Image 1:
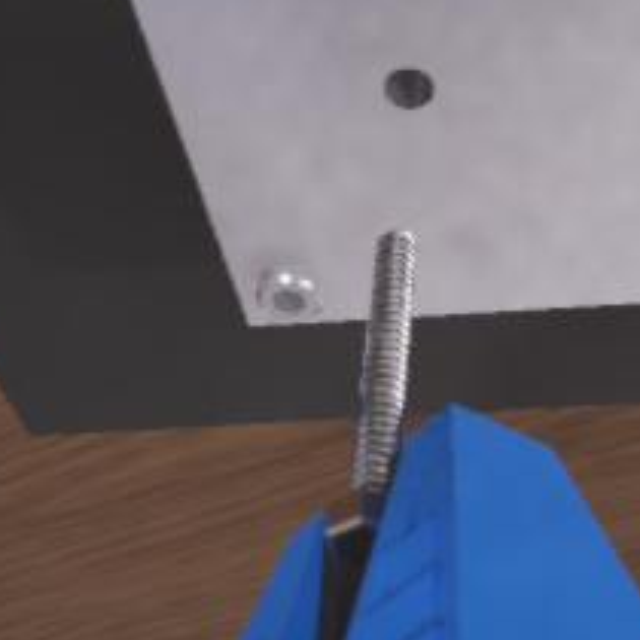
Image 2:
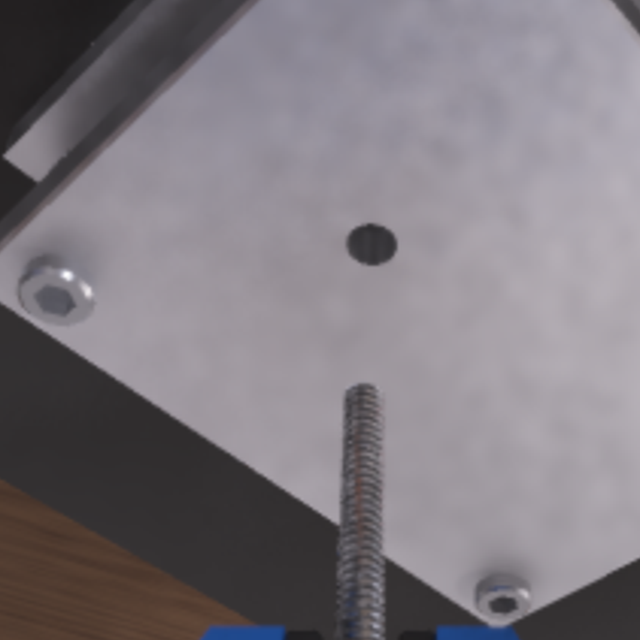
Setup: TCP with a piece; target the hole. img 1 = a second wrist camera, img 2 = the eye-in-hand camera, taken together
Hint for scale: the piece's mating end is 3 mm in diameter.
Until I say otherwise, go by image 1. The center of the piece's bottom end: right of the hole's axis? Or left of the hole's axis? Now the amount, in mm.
0.2 mm left
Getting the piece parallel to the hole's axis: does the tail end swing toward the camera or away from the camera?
away
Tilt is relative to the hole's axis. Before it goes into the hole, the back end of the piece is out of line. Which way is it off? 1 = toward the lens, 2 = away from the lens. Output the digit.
1
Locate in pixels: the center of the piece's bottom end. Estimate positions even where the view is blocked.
[397, 242]
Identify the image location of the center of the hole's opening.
[409, 88]
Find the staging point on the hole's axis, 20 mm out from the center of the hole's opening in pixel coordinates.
[398, 273]
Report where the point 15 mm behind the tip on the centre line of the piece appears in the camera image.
[381, 400]
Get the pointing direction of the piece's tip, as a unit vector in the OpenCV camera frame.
[0.02, -0.78, 0.62]
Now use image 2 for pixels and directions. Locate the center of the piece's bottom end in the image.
[363, 396]
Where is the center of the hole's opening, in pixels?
[371, 245]
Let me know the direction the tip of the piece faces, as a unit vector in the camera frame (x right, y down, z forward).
[-0.03, -0.78, 0.62]
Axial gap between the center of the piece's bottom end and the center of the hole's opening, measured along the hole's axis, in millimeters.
17.1 mm
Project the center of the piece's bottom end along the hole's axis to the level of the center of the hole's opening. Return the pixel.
[371, 242]
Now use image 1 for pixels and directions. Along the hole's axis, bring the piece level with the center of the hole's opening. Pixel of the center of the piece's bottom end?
[406, 87]
